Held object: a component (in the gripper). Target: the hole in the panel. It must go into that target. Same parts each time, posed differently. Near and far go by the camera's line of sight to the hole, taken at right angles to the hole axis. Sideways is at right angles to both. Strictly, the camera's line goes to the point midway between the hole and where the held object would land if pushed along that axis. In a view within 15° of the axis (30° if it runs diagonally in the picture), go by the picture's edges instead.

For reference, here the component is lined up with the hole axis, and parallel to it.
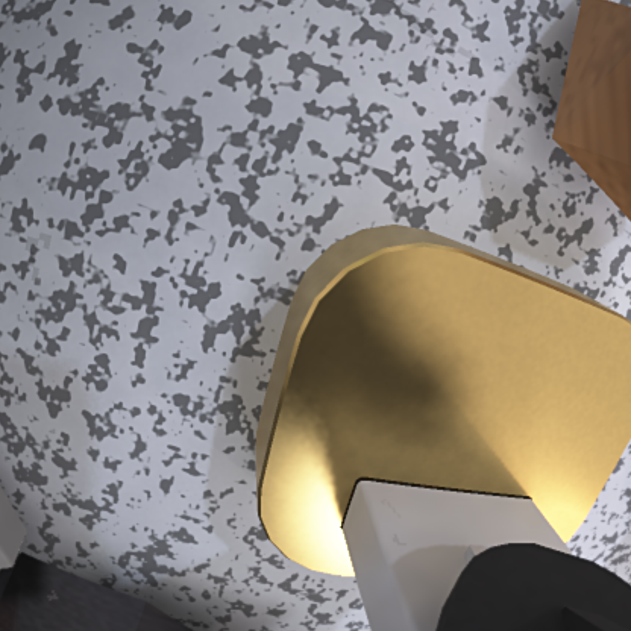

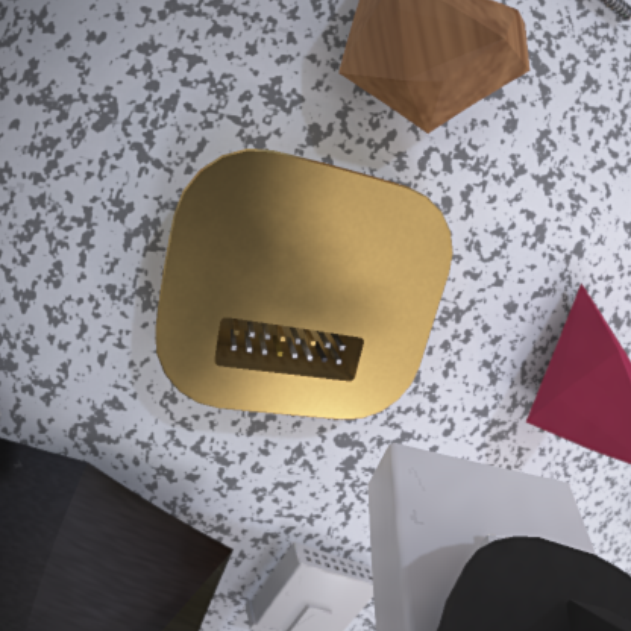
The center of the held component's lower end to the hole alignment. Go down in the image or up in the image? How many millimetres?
Up, 6.3 mm
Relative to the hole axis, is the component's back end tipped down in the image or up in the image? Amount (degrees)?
Down, 11°
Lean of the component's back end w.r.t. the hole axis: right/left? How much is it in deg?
Left, 17°

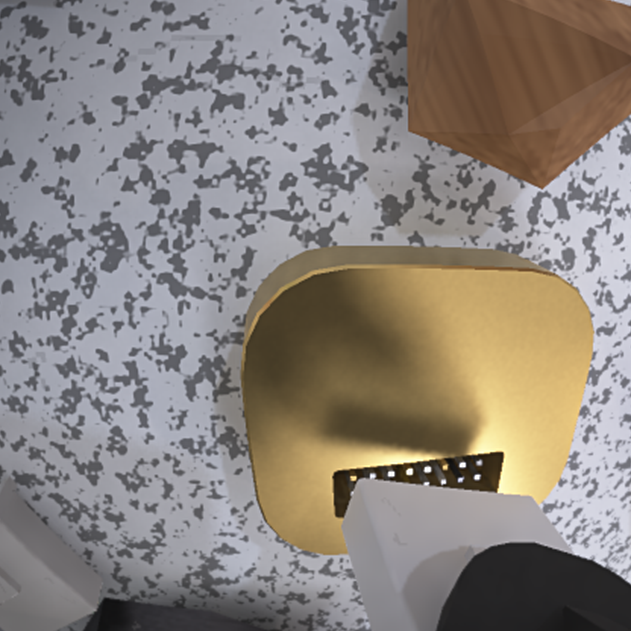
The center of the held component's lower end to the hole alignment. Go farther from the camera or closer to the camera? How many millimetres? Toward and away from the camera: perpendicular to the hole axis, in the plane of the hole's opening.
Farther, 2.2 mm
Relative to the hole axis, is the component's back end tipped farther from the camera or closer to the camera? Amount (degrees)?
Farther, 2°

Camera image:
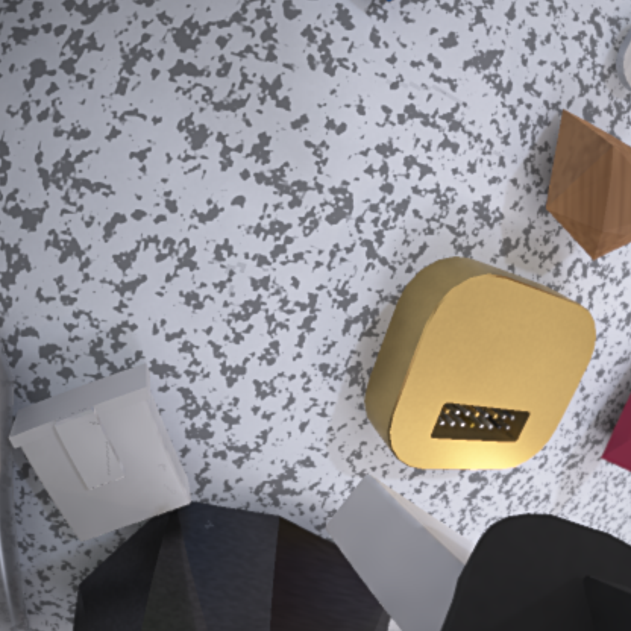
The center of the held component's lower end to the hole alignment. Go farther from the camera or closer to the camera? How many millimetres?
Farther, 27.6 mm
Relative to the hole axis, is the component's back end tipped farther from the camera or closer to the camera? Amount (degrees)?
Closer, 7°
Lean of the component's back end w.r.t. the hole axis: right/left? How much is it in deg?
Right, 8°

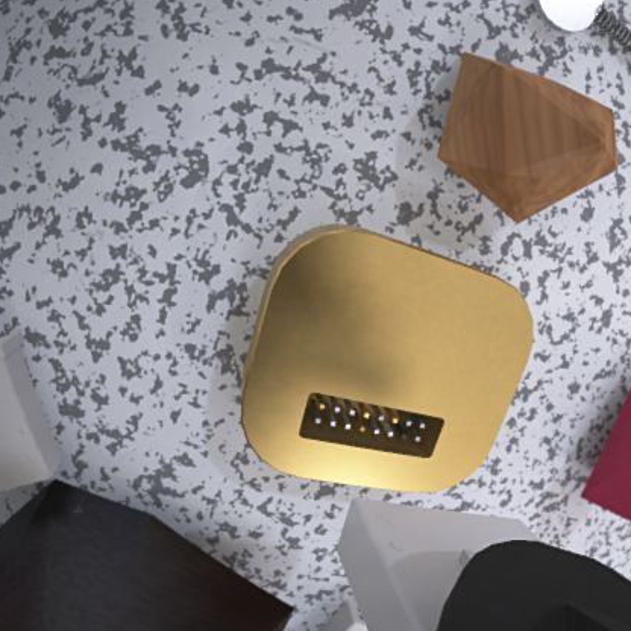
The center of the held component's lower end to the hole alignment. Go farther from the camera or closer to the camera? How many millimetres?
Closer, 2.0 mm
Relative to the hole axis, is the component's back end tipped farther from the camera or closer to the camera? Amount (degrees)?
Closer, 4°
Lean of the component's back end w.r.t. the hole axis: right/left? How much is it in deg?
Right, 3°

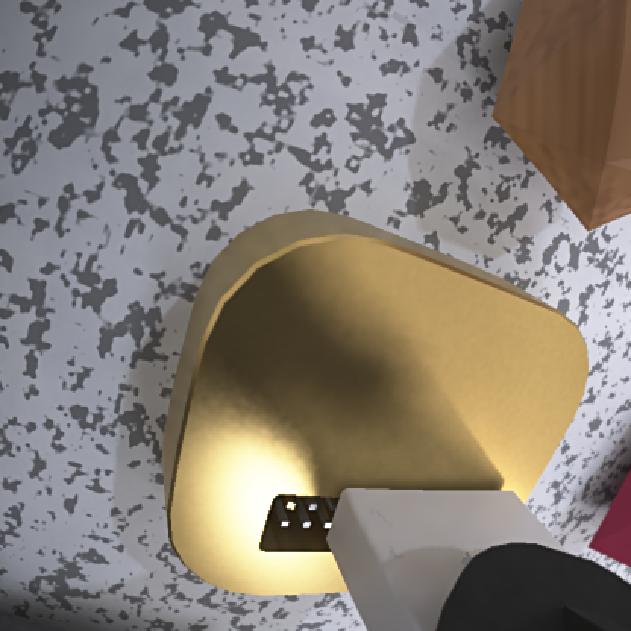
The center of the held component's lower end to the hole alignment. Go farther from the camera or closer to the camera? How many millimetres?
Closer, 3.1 mm
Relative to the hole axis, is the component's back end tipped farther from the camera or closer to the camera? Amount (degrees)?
Closer, 1°
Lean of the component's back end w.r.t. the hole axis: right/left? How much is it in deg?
Left, 1°

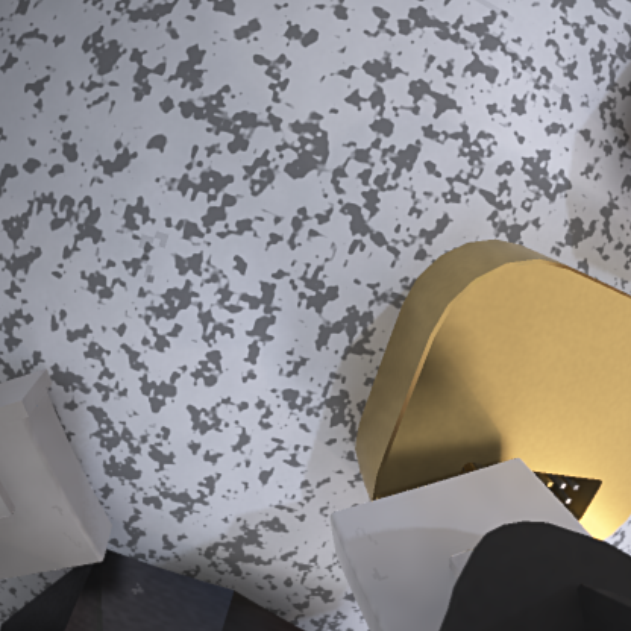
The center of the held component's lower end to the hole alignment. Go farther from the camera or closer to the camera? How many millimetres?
Farther, 11.0 mm
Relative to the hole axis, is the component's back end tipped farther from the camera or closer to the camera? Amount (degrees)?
Farther, 8°
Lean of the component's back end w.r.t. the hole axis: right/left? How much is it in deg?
Right, 4°

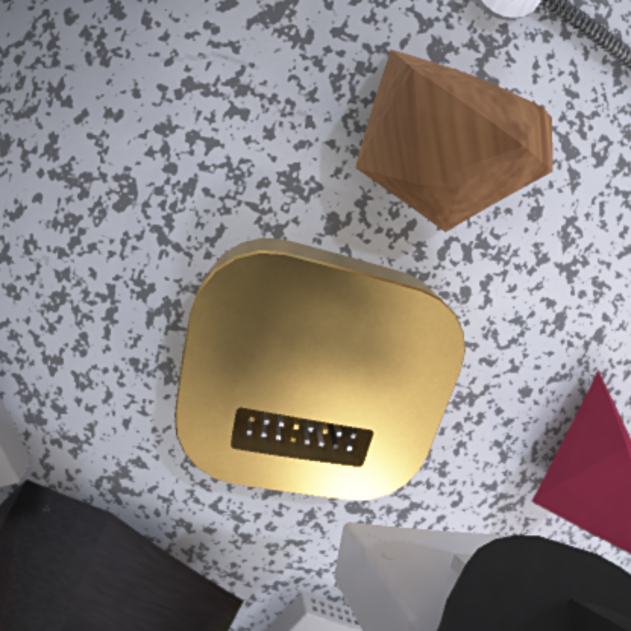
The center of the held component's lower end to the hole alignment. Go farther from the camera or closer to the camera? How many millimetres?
Closer, 2.4 mm
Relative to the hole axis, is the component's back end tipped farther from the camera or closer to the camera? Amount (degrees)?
Closer, 17°
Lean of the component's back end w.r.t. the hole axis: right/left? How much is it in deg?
Right, 10°
